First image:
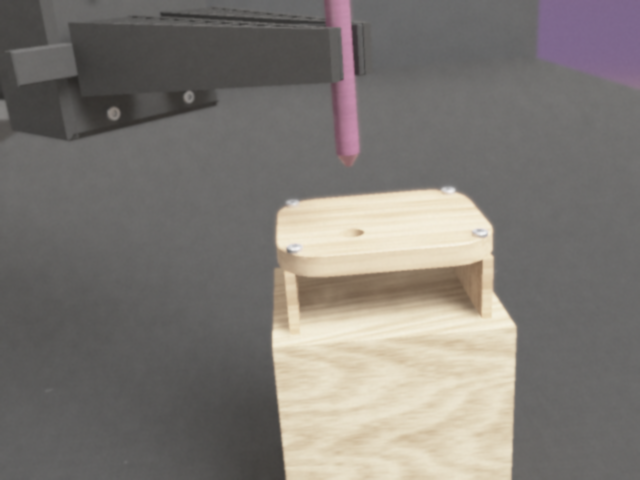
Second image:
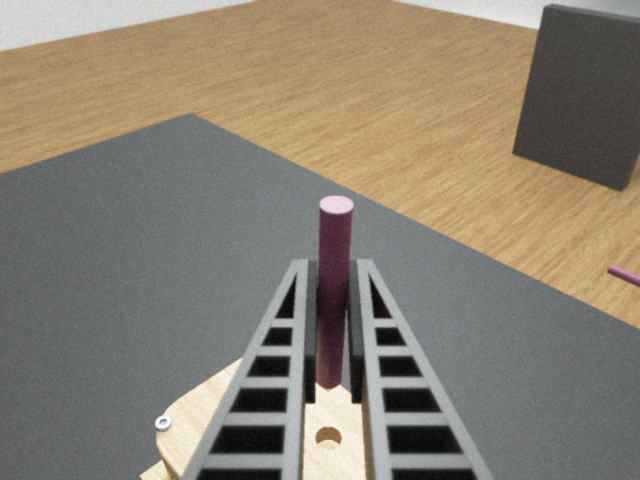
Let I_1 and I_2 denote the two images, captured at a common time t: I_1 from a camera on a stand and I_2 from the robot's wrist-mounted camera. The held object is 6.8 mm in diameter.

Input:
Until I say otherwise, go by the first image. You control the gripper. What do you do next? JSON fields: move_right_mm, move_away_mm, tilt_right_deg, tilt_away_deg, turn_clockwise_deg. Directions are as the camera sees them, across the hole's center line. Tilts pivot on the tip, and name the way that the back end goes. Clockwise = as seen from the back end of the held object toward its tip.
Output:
{"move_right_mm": -0.1, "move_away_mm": -0.1, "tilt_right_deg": 1, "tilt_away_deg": 1, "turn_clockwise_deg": 0}
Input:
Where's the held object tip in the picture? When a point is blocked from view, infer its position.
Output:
[348, 165]
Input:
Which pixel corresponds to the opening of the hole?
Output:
[352, 233]
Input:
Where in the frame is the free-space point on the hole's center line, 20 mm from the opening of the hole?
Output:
[348, 169]
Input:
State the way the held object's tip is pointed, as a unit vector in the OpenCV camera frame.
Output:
[0.09, 0.92, 0.38]
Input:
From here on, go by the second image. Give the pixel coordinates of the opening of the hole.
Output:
[328, 437]
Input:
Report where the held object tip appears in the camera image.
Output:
[328, 389]
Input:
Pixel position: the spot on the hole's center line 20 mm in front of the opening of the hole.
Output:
[328, 391]
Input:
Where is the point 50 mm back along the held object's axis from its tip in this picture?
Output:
[335, 232]
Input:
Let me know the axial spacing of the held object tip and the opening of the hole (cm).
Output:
2.1 cm
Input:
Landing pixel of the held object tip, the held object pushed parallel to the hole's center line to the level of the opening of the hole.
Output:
[327, 437]
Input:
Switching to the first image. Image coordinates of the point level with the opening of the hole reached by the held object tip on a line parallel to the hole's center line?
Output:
[352, 232]
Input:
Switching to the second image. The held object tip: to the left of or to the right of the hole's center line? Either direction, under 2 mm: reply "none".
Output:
none
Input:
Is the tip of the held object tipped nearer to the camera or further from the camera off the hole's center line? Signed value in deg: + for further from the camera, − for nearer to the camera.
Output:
0
